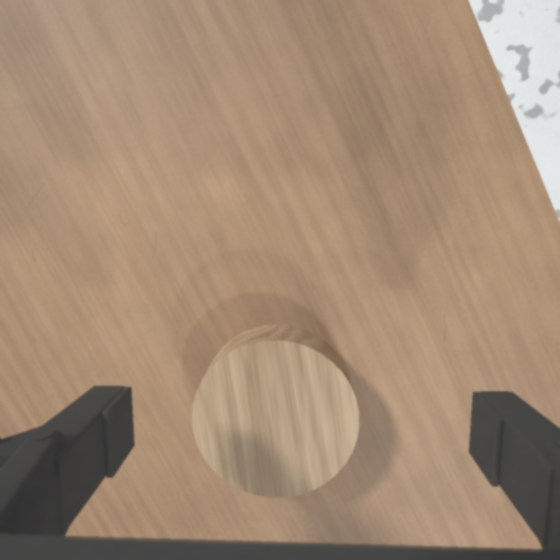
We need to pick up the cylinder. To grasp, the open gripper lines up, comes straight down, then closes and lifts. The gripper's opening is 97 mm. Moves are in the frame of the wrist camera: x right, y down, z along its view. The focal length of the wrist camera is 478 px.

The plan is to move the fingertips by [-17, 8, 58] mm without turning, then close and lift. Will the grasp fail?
No.

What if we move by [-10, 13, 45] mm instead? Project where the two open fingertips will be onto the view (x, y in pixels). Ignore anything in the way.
[142, 415] and [395, 419]

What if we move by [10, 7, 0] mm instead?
[167, 440] and [504, 446]

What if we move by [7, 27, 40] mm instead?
[186, 456] and [446, 462]

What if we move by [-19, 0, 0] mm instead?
[69, 416] and [403, 421]

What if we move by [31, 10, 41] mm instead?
[249, 412] and [511, 416]

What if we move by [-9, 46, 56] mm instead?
[152, 489] and [391, 494]
